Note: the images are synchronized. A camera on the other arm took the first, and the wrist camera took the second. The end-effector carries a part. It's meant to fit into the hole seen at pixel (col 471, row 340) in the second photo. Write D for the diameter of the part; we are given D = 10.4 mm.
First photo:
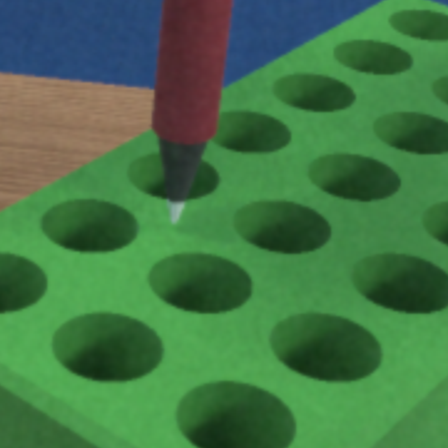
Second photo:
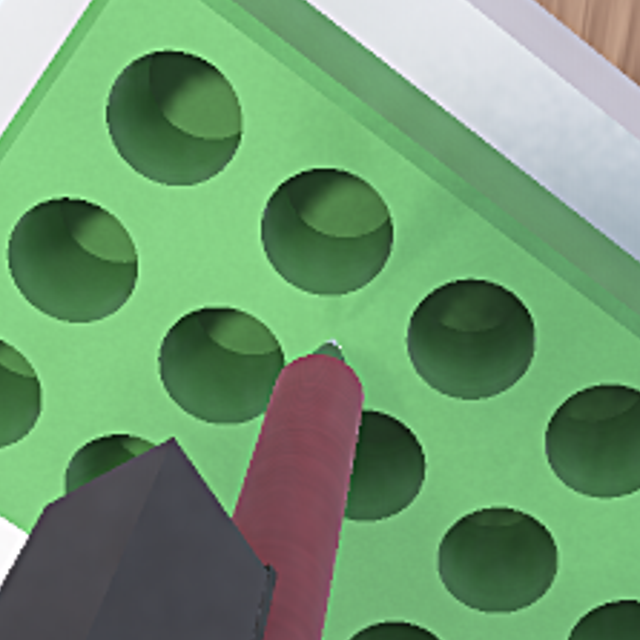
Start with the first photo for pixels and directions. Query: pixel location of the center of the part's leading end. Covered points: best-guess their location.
(173, 220)
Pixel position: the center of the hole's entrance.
(173, 175)
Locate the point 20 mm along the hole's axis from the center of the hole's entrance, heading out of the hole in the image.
(184, 74)
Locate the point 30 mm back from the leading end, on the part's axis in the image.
(191, 56)
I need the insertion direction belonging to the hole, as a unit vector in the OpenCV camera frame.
[-0.02, 0.84, 0.54]
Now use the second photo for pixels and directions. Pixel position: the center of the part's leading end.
(332, 342)
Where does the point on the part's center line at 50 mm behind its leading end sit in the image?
(286, 526)
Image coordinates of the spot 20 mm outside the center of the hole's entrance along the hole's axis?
(470, 401)
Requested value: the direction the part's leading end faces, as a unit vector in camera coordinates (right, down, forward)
[0.03, -0.40, 0.92]
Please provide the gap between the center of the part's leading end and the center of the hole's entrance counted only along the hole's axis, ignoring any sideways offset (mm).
1.7 mm
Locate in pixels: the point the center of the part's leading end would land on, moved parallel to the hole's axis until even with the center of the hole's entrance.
(333, 337)
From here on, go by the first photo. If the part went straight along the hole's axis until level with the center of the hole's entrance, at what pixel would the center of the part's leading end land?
(173, 229)
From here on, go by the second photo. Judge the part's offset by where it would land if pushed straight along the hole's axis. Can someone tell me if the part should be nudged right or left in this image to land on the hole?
It should be nudged right.
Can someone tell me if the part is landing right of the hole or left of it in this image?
It's landing left of it.
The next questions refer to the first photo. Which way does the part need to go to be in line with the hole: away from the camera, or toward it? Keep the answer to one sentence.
It needs to go away from the camera.
